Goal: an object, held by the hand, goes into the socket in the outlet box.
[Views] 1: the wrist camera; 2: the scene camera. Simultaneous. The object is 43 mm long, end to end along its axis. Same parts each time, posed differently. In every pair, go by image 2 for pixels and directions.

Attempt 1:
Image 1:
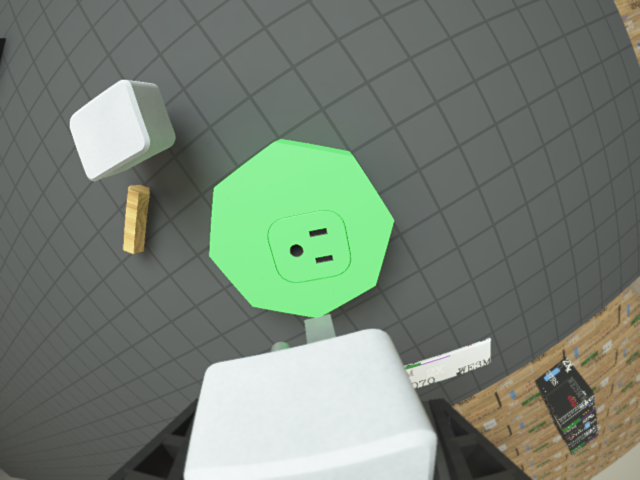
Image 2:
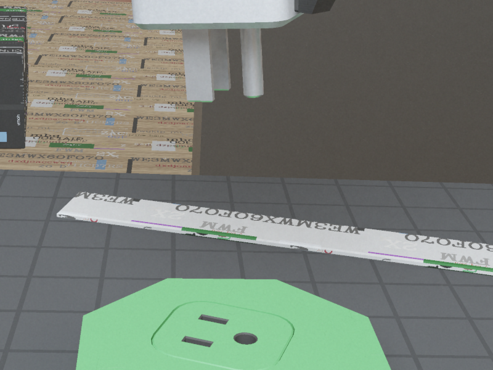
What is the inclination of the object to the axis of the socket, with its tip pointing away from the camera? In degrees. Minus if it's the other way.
-3
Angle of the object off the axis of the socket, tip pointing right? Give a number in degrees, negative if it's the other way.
6
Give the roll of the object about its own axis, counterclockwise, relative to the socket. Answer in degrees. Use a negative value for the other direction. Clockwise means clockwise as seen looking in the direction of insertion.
1
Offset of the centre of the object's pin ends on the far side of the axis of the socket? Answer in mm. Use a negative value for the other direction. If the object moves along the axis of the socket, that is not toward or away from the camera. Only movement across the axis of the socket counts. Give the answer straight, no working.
-0.8
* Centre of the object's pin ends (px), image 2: [230, 95]
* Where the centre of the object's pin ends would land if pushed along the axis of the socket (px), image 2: [217, 335]

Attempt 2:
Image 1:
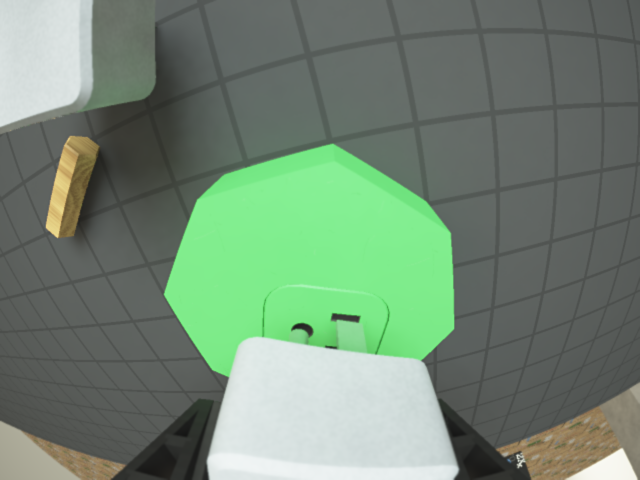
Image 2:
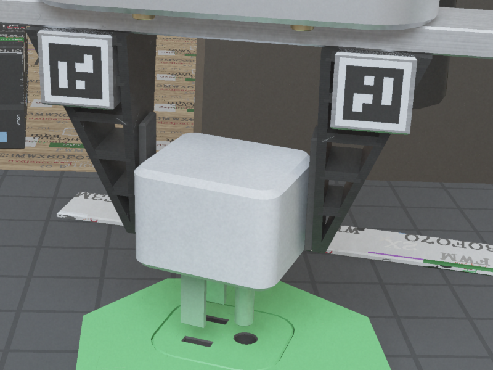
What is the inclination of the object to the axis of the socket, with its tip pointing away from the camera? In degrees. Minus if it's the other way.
2
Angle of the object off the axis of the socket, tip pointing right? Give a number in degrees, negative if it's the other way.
2
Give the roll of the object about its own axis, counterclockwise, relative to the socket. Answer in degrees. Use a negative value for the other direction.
-5
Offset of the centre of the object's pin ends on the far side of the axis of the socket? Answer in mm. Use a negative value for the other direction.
-5.5
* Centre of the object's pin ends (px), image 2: [222, 317]
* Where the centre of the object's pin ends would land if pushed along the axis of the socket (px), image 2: [220, 344]

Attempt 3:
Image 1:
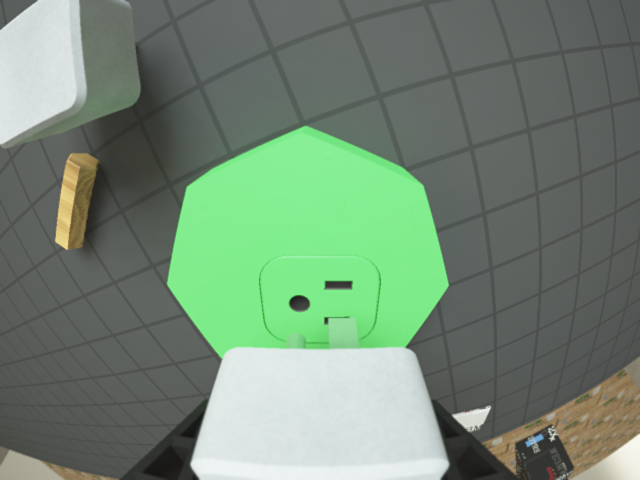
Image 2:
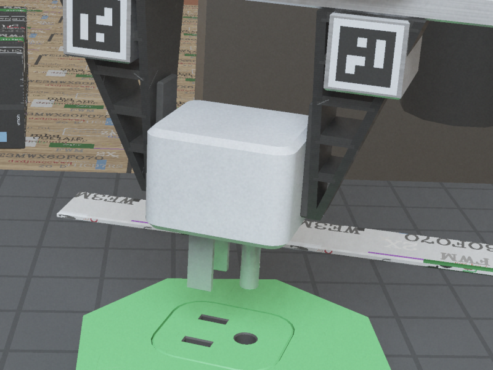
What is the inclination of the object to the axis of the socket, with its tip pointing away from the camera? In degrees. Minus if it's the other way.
0
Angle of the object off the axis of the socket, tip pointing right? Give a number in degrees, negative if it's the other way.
0
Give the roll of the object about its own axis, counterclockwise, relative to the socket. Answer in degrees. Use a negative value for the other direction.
0
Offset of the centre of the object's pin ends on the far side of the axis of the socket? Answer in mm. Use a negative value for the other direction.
0.0
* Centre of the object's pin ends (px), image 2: [226, 282]
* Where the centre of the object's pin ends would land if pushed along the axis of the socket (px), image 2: [224, 333]

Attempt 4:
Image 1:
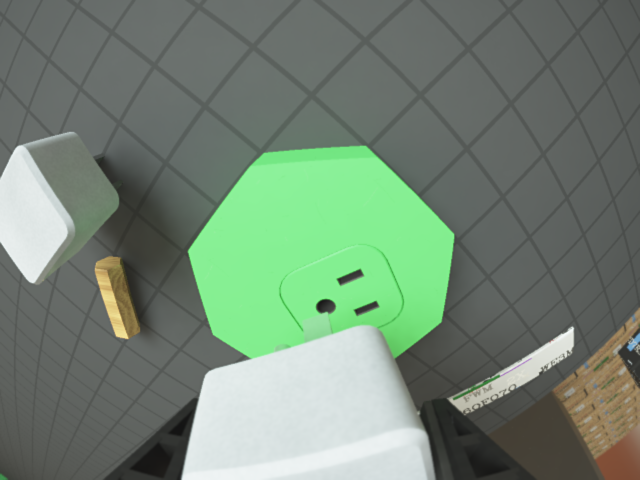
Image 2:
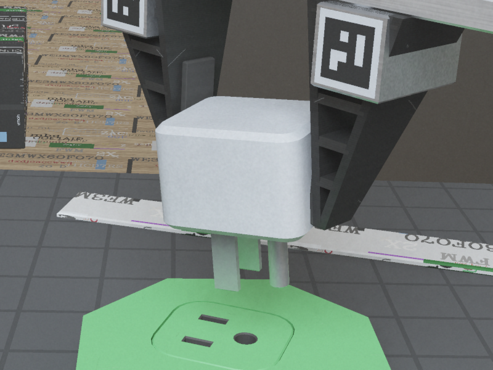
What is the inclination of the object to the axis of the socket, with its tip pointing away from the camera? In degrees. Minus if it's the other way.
-1
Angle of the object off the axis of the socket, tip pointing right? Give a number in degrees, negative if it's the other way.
7
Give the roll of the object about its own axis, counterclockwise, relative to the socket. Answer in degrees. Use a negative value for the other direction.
-8
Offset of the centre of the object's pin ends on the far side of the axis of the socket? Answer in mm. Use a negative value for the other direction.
-7.7
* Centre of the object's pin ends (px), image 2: [257, 282]
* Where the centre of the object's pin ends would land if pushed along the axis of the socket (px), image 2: [253, 350]
